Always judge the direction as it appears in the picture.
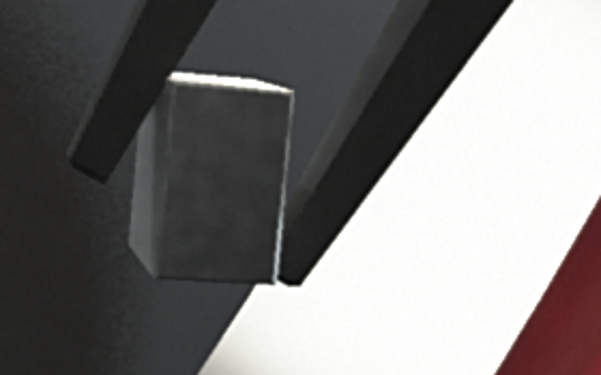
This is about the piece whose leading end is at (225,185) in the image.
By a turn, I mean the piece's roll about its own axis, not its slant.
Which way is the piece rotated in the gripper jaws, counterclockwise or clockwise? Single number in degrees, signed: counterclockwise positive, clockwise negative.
25
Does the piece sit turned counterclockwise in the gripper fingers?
Yes
